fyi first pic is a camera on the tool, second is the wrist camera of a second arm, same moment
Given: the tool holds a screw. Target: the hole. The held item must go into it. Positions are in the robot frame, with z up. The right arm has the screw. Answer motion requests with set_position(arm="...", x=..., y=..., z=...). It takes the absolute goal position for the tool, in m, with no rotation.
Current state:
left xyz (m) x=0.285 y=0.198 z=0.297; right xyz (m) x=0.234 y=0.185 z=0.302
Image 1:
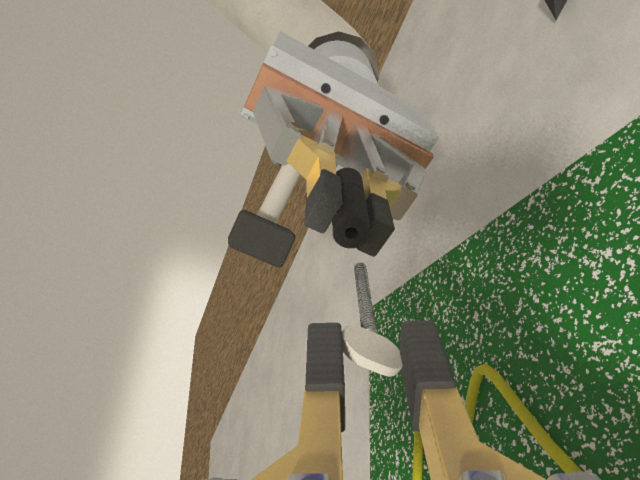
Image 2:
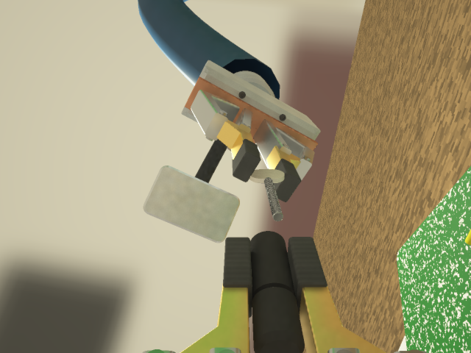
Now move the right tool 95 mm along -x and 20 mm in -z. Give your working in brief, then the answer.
Now at x=0.234 y=0.185 z=0.302
Move by x=-0.095 y=0.000 z=-0.020
x: 0.234 - 0.095 = 0.139
y: 0.185 + 0.000 = 0.185
z: 0.302 - 0.020 = 0.282
Answer: set_position(arm="right", x=0.139, y=0.185, z=0.282)
